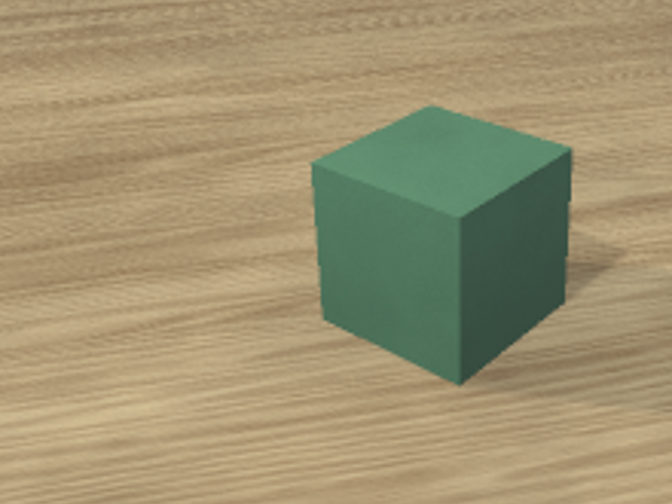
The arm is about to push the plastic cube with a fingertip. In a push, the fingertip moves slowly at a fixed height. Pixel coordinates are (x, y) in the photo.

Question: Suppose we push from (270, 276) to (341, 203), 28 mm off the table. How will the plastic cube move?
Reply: It slides, and turns clockwise by about 40° (seen from above).
